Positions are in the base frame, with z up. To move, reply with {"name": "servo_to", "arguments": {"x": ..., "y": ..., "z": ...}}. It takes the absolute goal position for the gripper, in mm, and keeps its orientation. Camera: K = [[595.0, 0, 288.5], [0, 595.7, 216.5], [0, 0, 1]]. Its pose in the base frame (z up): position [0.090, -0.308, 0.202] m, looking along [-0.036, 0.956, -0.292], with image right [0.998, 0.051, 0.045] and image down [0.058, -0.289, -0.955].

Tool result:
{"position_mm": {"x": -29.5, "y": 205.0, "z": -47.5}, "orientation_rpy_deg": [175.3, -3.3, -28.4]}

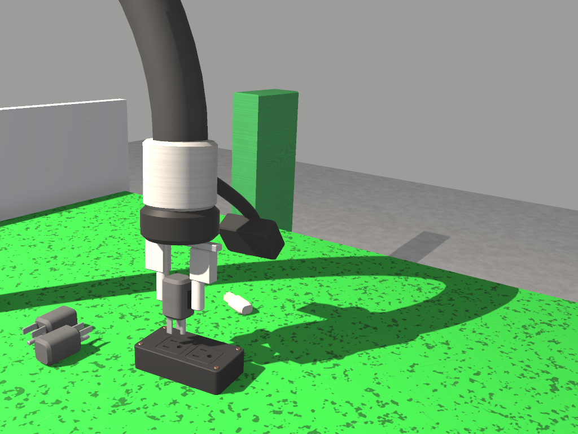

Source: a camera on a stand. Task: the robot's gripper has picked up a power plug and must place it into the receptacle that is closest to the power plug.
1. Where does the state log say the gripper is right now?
{"x": -29.5, "y": 205.0, "z": -47.5}
